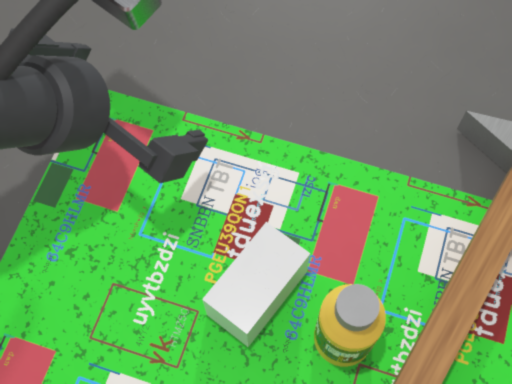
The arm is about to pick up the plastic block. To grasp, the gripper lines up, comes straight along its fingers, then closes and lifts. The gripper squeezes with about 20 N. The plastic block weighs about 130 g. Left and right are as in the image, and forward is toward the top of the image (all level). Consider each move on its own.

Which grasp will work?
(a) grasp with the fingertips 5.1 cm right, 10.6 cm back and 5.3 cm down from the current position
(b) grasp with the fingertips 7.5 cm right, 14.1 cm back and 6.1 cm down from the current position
(b)

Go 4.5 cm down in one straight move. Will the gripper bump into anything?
No

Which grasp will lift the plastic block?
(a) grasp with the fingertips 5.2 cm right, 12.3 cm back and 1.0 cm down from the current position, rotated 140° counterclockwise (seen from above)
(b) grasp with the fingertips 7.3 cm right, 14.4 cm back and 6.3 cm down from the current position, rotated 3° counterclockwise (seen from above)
(b)

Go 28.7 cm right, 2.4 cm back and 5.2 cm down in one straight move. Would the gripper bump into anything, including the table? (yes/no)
no

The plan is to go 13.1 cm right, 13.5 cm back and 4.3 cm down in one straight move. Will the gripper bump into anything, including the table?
Yes
